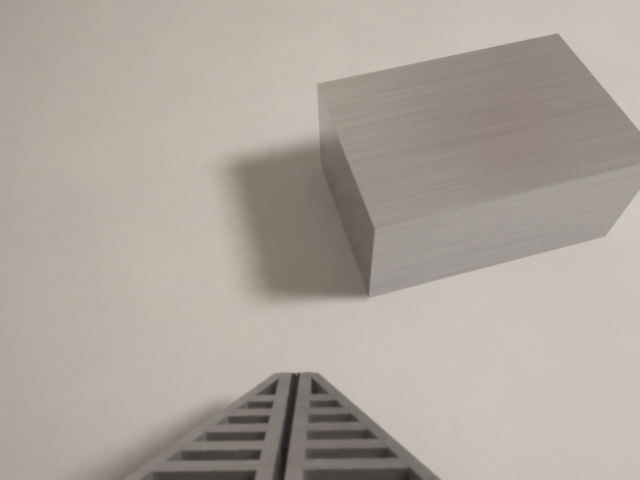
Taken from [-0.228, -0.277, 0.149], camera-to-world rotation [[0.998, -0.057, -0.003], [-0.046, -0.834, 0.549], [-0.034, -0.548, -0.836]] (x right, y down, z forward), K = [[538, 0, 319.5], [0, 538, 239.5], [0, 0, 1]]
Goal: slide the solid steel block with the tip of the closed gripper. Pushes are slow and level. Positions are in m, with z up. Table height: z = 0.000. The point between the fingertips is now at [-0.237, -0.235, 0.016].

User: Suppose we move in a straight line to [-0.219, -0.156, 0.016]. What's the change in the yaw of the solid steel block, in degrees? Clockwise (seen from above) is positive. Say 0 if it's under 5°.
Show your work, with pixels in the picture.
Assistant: The push goes from [297, 393] to [343, 154].
In the picture, it goes mostly up.
The center of mass is at [465, 162]. Projected to the push's height, it's at [463, 169].
The push's line passes left of the center of mass.
Pushing up, left of the center of mass, turns it clockwise.
Answer: 25
